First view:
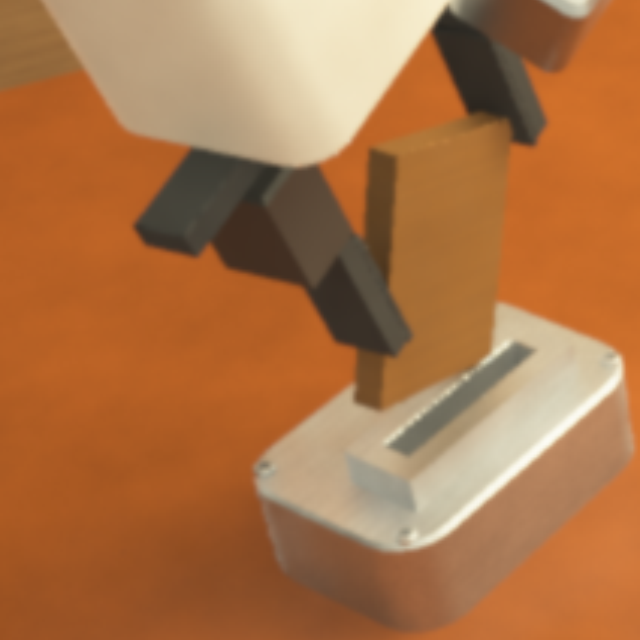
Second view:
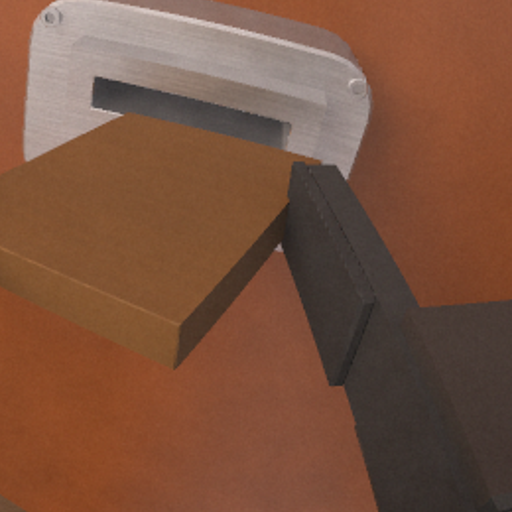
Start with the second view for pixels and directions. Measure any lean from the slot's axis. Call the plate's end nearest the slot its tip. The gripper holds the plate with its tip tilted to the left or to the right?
The tip is tilted to the right.

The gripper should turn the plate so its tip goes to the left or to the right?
So the tip goes to the left.

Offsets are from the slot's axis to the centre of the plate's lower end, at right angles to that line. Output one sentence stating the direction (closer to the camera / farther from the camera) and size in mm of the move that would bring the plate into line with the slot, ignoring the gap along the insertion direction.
Move it 1.6 mm closer to the camera.

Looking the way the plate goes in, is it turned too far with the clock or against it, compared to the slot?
Against it

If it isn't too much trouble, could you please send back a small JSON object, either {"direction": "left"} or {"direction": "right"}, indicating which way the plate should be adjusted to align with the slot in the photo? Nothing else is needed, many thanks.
{"direction": "left"}
